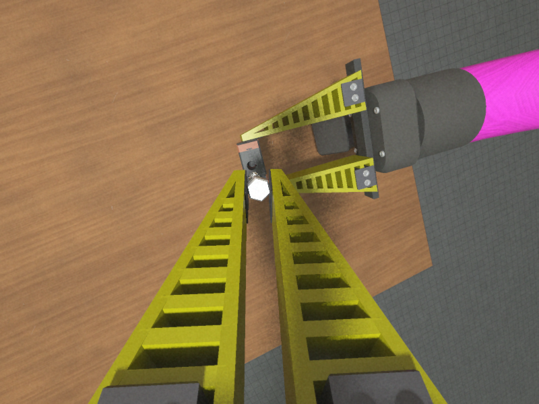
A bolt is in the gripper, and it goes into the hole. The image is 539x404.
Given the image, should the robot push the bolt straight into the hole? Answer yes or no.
No. Swing the bolt's back end 3° left, pivoting on its tip. Shift the bolt 1 mm left and 3 mm down in the image. Then push it straight in.
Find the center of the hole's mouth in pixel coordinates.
(251, 165)
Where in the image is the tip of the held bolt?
(254, 177)
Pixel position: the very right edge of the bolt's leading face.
(259, 177)
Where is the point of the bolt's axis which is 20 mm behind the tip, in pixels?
(256, 184)
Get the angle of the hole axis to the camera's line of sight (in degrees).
8
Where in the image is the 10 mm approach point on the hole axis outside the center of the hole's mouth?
(251, 167)
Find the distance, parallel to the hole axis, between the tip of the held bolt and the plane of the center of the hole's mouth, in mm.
Hard to tell from nearly end-on: about 53 to 76 mm. A side view would settle it.
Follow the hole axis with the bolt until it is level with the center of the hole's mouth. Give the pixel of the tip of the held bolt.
(252, 161)
